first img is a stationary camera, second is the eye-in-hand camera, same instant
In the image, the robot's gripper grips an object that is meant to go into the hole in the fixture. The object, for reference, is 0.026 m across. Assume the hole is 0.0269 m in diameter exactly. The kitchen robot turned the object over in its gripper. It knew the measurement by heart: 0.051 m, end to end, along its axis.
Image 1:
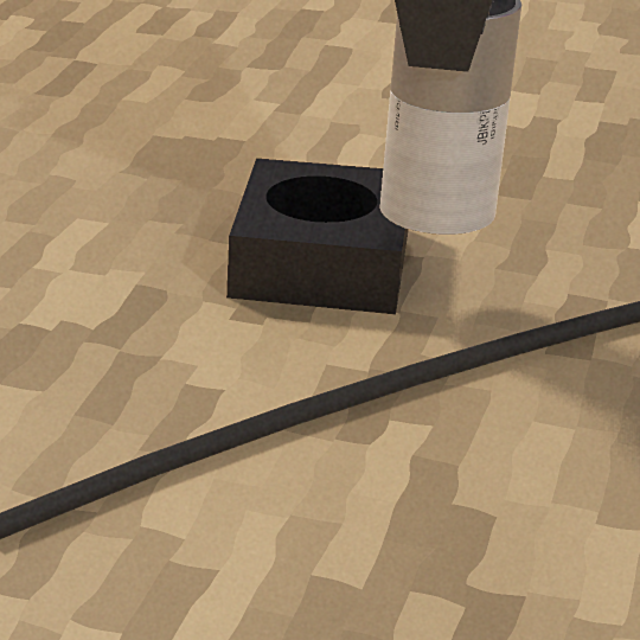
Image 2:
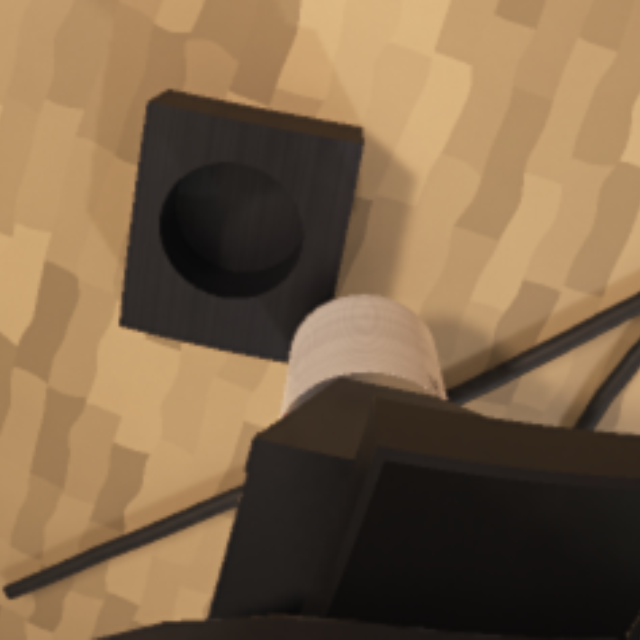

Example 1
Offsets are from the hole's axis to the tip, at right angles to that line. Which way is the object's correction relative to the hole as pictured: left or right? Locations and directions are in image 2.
Left

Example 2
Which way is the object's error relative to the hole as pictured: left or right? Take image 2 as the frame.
Right

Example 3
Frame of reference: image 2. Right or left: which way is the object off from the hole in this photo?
It's off to the right.

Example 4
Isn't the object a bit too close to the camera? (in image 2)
No
